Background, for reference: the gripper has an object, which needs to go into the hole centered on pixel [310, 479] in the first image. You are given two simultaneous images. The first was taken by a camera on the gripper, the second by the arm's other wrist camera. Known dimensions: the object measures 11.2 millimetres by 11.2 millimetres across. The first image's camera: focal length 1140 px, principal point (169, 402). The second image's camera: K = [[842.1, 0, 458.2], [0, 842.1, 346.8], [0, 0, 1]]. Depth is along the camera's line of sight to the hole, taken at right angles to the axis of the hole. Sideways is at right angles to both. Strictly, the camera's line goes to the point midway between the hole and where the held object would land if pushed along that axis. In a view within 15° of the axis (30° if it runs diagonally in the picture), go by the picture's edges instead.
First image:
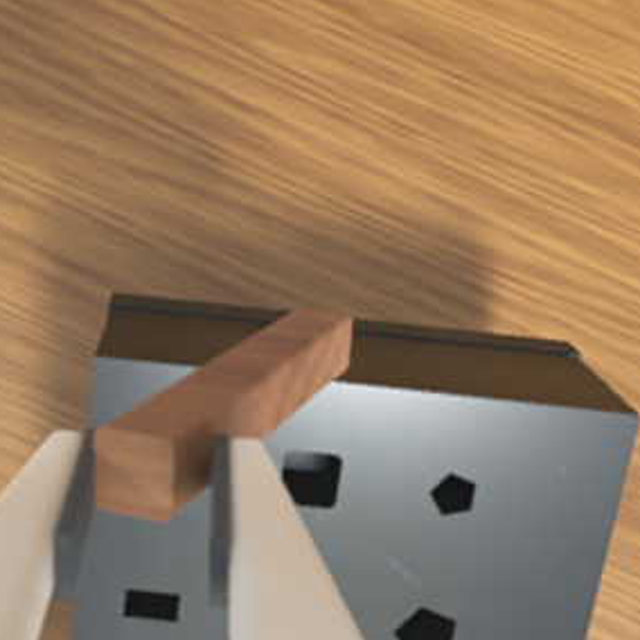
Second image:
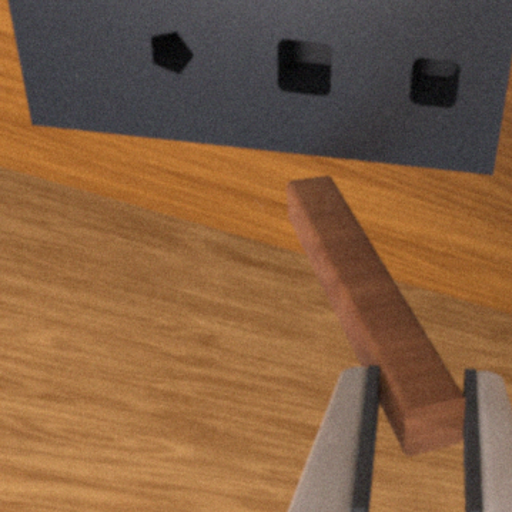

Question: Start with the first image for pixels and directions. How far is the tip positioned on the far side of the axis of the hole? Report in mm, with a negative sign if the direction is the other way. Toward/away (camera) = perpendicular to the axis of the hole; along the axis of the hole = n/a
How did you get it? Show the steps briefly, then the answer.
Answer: The first image: tip at (321, 339), hole at (310, 479)
The second image: tip at (310, 198), hole at (304, 68)
Let g be the gap along the axis, d the offset away from the first image's camera, and s the offset to the right in the first image
s ≈ 9.0 mm
In the first image it looks -25.5 mm out along the axis: 0.39 g + 0.92 d - 0.05 s = -25.5
In the second image it looks 27.2 mm out along the axis: 0.36 g - 0.7 d + 0.61 s = 27.2
Solving: g = 4.0 mm, d = -28.9 mm
Final answer: -28.9
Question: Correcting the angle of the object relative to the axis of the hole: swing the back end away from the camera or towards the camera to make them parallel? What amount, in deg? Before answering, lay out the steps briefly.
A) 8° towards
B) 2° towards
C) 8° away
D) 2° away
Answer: Tip at (321, 339)
50 mm back along its center line: (226, 407)
If it were straight, that would be at (351, 428)
The difference has a component of 43.2 px towards the camera
At about 6.33 px/mm, that's 43.2 / 6.33 = 6.8 mm
Its back end leans asin(6.8 / 50) = 8° that way, so its tip points away from the camera
Final answer: C
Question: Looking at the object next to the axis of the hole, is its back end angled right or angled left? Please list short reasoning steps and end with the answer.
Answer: Tip at (321, 339)
50 mm back along its center line: (226, 407)
If it were straight, that would be at (351, 428)
The difference has a component of 116.8 px left
At about 6.72 px/mm, that's 116.8 / 6.72 = 17.4 mm
Its back end leans asin(17.4 / 50) = 20° that way, so its tip points right
Final answer: left
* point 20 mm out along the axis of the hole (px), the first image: (318, 520)
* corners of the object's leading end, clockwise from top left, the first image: (295, 306), (352, 313), (348, 371), (291, 363)
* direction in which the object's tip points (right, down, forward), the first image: [0.41, -0.26, 0.88]
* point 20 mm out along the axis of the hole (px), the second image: (291, 102)
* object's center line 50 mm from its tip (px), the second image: (375, 318)
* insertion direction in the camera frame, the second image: [-0.01, -0.61, 0.79]
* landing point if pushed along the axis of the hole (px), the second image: (312, 191)
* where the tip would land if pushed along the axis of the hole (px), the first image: (320, 333)
